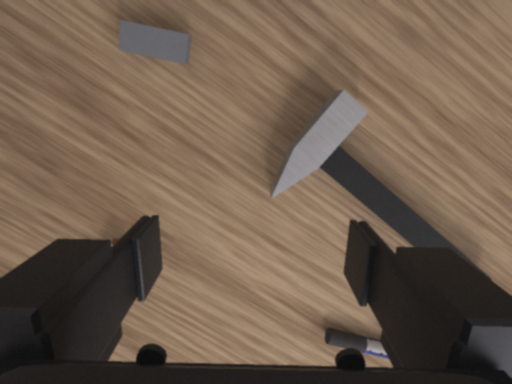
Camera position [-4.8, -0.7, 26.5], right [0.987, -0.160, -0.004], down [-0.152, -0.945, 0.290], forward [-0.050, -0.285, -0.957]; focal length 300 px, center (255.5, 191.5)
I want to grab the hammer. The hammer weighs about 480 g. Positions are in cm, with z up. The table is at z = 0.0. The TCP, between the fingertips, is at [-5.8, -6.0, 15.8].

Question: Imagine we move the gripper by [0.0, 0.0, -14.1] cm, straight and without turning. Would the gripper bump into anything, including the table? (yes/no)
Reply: yes

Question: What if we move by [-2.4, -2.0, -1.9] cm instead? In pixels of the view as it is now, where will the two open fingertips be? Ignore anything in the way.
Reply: [135, 268] and [287, 271]

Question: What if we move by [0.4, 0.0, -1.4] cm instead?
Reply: [178, 226] and [345, 230]

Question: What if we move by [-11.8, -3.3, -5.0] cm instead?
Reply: [11, 282] and [132, 285]

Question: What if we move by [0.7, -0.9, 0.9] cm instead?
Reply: [176, 273] and [372, 277]

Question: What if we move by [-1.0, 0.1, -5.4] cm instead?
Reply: [173, 200] and [302, 203]

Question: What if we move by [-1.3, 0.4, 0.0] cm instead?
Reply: [126, 237] and [312, 242]

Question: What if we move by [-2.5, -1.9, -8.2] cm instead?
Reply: [168, 218] and [276, 221]
